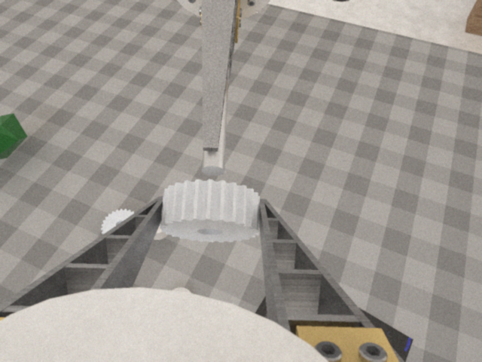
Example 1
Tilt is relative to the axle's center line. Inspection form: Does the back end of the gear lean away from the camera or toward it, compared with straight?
The back end leans 3° away from the camera.

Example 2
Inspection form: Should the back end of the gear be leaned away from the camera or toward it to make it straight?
The back end should be leaned 3° toward the camera.

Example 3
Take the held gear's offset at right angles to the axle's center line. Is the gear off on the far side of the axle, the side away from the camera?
Yes

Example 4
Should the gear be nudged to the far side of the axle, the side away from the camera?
No

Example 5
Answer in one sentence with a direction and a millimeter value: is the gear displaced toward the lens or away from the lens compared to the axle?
It is displaced 3.9 mm away from the lens.
